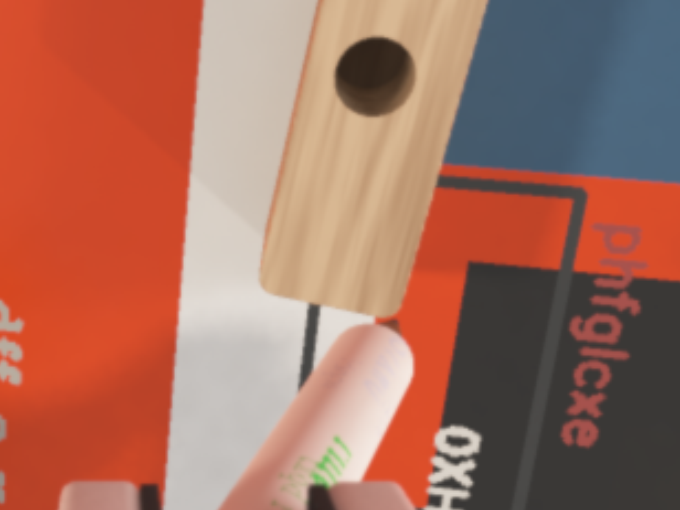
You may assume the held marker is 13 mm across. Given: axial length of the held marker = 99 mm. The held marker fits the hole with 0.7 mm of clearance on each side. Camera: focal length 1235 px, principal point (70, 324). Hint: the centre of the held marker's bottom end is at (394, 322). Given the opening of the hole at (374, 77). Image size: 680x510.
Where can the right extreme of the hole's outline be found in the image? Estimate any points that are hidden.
(416, 78)
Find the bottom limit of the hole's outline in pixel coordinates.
(371, 116)
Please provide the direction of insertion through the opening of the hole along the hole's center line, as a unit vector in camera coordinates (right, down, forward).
[0.18, -0.35, 0.92]
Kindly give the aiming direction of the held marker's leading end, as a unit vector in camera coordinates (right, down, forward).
[0.41, -0.33, 0.85]
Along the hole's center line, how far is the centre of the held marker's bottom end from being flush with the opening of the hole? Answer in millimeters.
Can't tell exactly from nearly end-on: roughly 11 to 35 mm. A look from the side would help.
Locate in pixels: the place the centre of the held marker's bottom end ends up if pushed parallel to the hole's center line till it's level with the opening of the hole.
(386, 270)
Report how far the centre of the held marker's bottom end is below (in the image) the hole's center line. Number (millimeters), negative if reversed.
36.5
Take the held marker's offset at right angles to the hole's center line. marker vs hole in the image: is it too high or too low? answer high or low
low
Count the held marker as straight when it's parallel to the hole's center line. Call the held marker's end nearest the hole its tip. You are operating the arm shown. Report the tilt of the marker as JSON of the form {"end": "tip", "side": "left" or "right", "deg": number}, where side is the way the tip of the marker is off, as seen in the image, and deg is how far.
{"end": "tip", "side": "right", "deg": 14}
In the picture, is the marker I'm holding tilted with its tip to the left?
No
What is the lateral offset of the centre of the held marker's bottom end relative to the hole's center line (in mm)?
36.9 mm
